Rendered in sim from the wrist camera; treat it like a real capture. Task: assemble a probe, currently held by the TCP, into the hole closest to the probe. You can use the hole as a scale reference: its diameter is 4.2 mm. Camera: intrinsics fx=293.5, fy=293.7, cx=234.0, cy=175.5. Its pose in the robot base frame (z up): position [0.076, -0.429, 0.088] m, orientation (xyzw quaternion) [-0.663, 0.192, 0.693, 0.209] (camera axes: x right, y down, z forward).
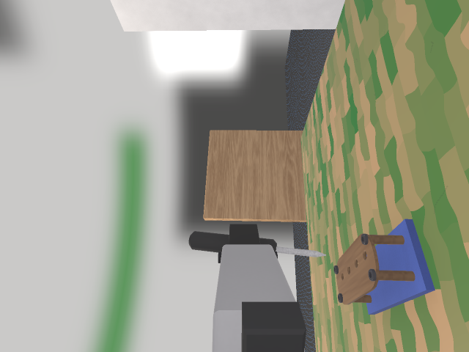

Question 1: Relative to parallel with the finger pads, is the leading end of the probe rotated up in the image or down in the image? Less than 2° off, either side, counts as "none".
none

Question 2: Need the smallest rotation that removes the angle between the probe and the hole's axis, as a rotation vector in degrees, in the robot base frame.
[8, 7, 0]

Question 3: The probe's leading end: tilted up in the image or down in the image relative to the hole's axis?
Down

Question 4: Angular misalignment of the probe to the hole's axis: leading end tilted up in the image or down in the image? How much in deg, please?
5° down

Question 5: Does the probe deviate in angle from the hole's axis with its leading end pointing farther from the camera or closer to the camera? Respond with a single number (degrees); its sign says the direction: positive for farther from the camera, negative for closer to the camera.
-9

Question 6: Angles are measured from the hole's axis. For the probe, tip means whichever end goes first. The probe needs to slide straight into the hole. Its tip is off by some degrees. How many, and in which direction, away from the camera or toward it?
9 degrees, toward the camera.

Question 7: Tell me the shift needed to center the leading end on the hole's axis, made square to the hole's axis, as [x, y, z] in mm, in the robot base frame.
[-0.1, 0.6, 0.0]

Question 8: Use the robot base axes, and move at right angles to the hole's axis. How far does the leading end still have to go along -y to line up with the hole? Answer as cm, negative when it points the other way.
-0.1

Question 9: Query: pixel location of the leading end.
x=325, y=255

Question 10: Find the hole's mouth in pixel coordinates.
x=364, y=255

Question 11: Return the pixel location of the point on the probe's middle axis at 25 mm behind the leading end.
x=280, y=250

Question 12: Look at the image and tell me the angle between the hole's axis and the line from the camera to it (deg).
69

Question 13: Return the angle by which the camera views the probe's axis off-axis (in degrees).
85

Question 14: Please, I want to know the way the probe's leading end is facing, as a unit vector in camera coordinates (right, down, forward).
[0.97, 0.06, -0.23]

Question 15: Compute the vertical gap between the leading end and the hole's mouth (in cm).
2.1

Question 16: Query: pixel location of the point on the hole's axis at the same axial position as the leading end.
x=325, y=254

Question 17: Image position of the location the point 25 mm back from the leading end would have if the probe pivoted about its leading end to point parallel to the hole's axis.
x=280, y=254

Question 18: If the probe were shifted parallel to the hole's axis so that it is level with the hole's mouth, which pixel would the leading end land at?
x=365, y=256
